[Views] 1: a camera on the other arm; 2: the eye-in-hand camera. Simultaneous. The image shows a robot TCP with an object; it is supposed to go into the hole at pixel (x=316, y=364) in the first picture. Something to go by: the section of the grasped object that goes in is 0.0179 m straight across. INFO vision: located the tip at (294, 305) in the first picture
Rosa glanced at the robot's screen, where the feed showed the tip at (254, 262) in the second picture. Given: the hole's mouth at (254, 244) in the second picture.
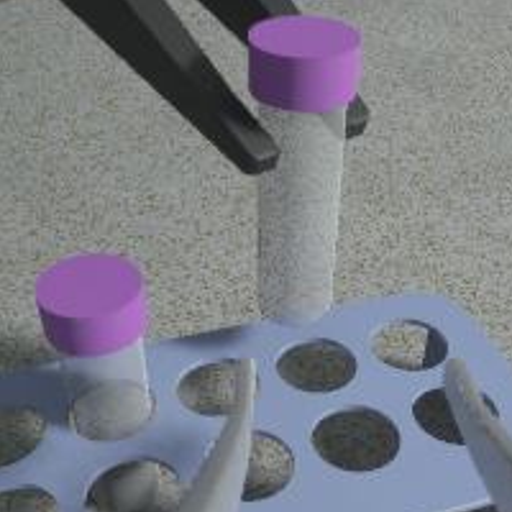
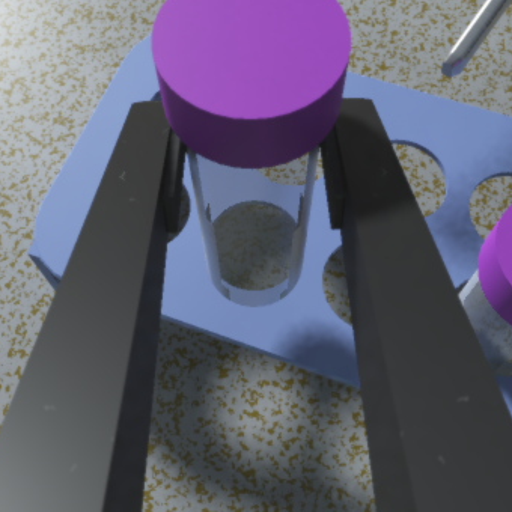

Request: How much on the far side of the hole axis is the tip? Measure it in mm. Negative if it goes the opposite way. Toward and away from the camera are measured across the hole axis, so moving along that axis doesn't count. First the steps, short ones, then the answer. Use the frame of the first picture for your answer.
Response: The first picture: tip at (294, 305), hole at (316, 364)
The second picture: tip at (254, 262), hole at (254, 244)
Let g be the gap along the axis, d the offset away from the first picture's camera, and s the offset to the right in the first picture
s ≈ -6.2 mm
In the first picture it looks 13.9 mm out along the axis: 0.73 g + 0.68 d + 0.01 s = 13.9
In the second picture it looks -3.4 mm out along the axis: 0.39 g - 0.68 d + 0.62 s = -3.4
Solving: g = 12.9 mm, d = 6.7 mm
=> 6.7
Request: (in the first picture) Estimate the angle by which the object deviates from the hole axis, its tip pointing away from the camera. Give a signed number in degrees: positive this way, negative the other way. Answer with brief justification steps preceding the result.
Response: Tip at (294, 305)
50 mm back along its center line: (301, 113)
If it were straight, that would be at (301, 113)
The difference has a component of 0.0 px closer to the camera
At about 2.2 px/mm, that's 0.0 / 2.2 = 0.0 mm
Its top leans asin(0.0 / 50) = 0° that way
=> 0
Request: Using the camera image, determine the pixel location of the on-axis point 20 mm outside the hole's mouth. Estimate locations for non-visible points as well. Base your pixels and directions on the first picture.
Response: (320, 301)
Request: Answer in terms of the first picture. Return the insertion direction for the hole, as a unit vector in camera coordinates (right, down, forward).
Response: [-0.02, 0.74, 0.68]
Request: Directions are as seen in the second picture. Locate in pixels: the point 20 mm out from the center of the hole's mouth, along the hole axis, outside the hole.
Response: (253, 201)
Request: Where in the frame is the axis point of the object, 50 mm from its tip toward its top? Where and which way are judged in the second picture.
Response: (252, 114)
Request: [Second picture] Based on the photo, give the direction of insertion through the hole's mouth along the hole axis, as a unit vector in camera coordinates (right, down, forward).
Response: [0.00, 0.51, 0.86]
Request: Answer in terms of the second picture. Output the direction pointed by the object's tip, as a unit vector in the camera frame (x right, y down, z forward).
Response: [0.00, 0.51, 0.86]
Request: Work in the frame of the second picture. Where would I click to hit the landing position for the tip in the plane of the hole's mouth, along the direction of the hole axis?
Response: (255, 285)
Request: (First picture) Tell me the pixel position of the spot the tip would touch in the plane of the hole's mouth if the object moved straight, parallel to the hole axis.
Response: (292, 344)
